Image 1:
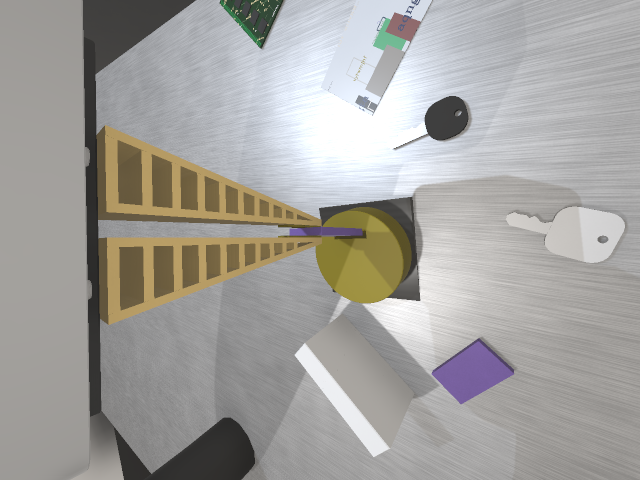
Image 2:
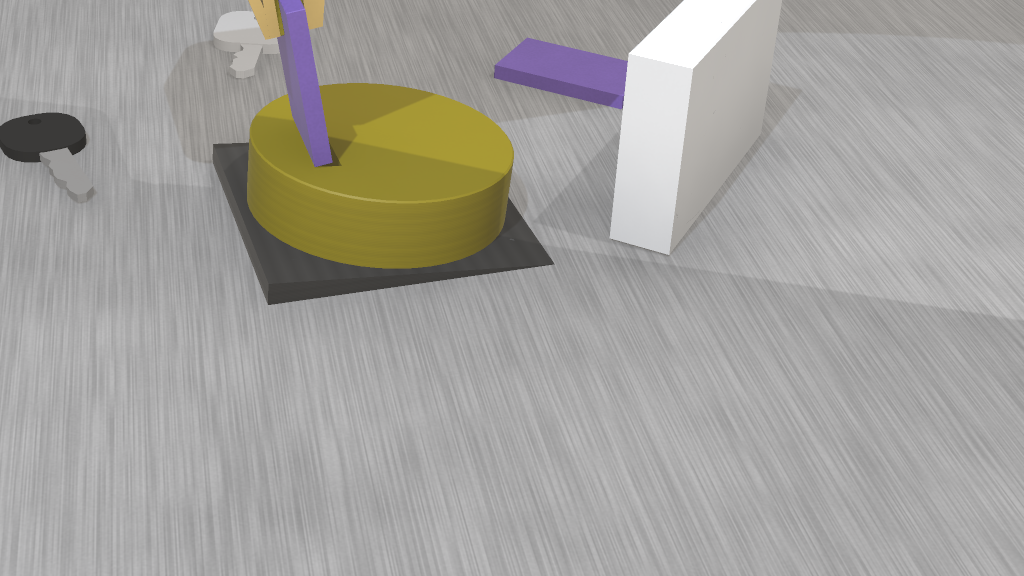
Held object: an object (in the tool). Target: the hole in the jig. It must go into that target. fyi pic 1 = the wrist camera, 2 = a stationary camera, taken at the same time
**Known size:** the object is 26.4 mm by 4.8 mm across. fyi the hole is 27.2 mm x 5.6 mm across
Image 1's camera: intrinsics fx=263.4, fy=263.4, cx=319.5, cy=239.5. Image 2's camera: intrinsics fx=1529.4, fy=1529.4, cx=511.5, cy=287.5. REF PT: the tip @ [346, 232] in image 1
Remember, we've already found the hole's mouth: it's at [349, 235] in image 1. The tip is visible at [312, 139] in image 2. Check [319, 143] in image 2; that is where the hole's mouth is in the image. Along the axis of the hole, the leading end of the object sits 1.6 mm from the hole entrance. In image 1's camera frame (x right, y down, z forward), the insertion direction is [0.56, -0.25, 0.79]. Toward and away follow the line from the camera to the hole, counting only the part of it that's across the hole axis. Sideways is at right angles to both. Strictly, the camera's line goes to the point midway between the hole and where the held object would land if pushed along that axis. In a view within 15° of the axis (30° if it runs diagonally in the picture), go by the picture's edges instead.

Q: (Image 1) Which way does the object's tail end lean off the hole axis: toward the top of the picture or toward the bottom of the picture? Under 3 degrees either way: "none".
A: Up
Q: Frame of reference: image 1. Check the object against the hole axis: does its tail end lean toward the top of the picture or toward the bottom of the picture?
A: Up
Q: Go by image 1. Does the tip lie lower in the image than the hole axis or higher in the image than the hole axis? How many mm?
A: 3 mm higher
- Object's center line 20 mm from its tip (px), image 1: [330, 232]
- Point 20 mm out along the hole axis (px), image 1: [335, 241]
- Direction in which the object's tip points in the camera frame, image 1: [0.64, -0.01, 0.77]
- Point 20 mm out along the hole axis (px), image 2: [324, 75]
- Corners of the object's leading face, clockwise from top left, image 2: [292, 116], [309, 112], [332, 163], [314, 167]
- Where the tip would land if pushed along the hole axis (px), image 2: [311, 144]
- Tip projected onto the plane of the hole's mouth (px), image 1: [347, 232]
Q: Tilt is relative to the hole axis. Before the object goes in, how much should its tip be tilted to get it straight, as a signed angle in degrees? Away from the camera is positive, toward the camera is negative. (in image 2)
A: -8°
